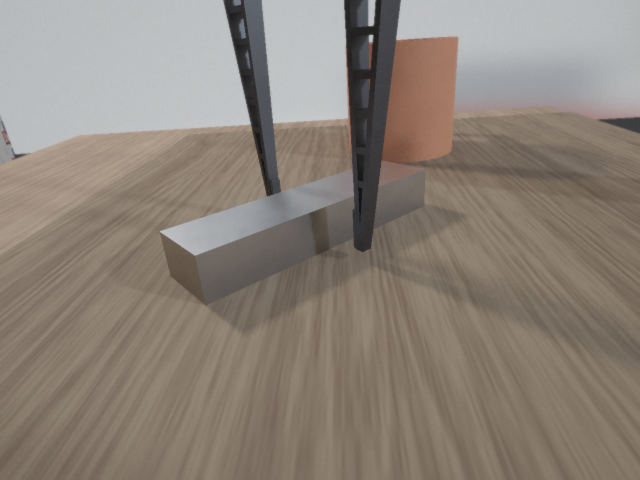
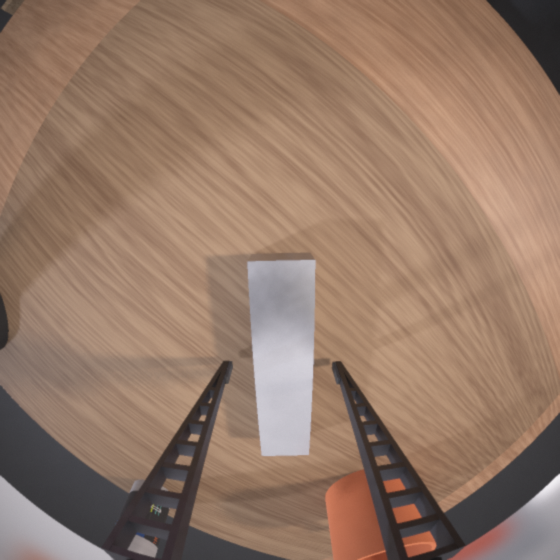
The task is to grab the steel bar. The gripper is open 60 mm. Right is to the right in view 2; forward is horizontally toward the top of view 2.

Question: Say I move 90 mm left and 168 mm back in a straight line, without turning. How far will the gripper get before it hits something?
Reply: About 28 mm
